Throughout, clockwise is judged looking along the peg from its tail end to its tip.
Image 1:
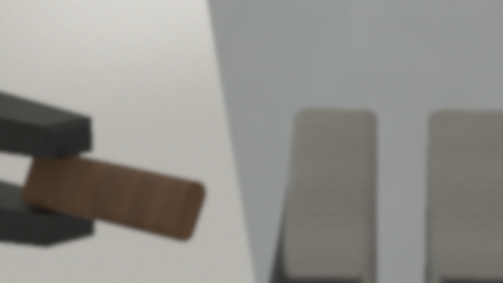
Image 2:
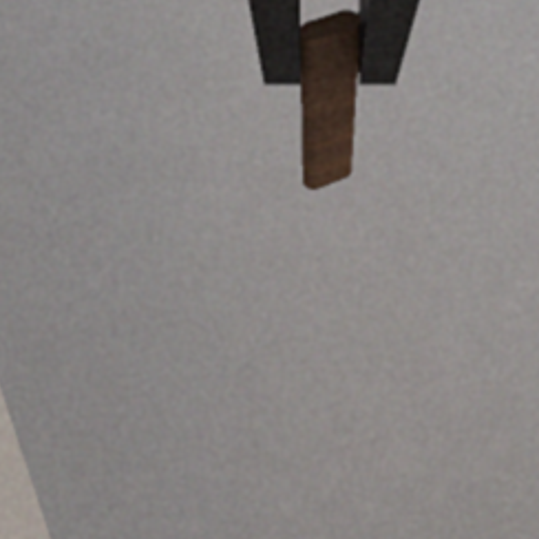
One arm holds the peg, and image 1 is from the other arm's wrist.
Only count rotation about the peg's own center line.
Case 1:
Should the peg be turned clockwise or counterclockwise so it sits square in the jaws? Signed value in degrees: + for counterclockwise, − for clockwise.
-25
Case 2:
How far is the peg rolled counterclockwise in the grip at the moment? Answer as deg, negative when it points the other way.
25
